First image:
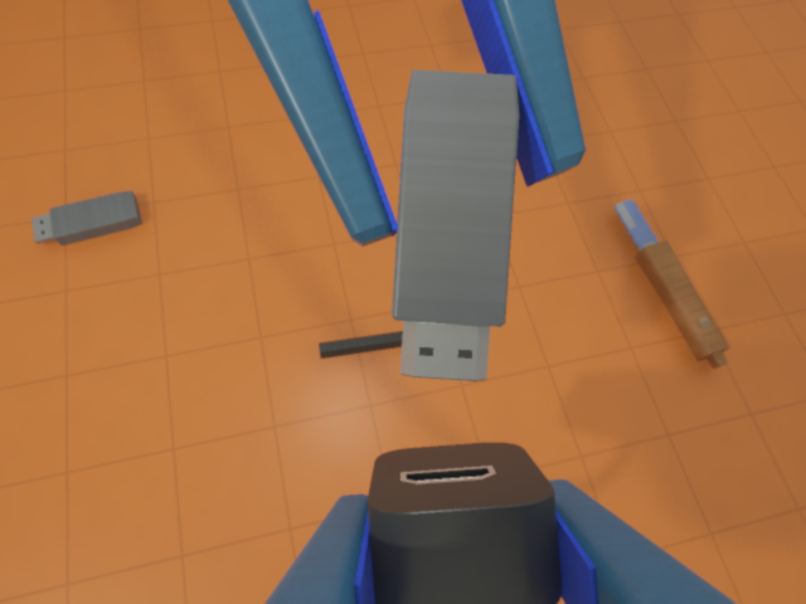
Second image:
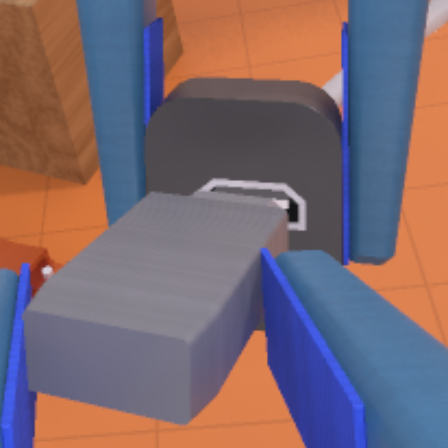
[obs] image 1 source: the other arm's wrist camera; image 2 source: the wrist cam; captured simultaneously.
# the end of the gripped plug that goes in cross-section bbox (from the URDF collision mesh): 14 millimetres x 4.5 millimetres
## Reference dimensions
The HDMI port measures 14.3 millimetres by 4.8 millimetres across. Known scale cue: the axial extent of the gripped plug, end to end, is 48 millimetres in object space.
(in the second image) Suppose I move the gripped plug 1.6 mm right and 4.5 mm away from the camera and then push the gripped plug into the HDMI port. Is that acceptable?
Not yet. Swing the gripped plug's back end 7.9° right, pivoting on its tip. Then make that move, and slide it straight in.
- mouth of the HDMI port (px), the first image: (447, 475)
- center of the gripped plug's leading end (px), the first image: (443, 377)
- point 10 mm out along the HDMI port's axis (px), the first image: (443, 417)
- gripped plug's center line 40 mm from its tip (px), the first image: (459, 129)
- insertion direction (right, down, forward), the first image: [0.08, 1.00, 0.02]
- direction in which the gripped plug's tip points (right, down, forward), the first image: [-0.06, 1.00, 0.04]
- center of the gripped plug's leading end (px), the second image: (234, 210)
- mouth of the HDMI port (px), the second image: (249, 203)
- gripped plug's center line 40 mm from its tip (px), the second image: (131, 331)
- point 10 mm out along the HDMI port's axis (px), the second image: (242, 226)
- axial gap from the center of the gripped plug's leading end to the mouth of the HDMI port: 17.6 mm
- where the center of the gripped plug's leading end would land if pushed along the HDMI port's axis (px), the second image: (247, 172)
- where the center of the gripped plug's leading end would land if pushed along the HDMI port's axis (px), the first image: (451, 484)

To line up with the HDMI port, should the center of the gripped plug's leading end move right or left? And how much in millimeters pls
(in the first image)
left, 0.5 mm

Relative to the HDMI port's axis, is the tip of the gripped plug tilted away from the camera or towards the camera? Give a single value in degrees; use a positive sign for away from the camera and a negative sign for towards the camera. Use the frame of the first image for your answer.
0.6

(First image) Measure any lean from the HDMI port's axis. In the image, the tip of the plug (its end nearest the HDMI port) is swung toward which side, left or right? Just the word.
left

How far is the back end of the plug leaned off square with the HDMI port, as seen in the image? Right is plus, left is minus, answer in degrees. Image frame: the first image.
8.1°

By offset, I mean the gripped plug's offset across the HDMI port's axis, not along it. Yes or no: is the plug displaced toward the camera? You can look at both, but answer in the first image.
Yes

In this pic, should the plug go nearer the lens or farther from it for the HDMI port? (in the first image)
Farther
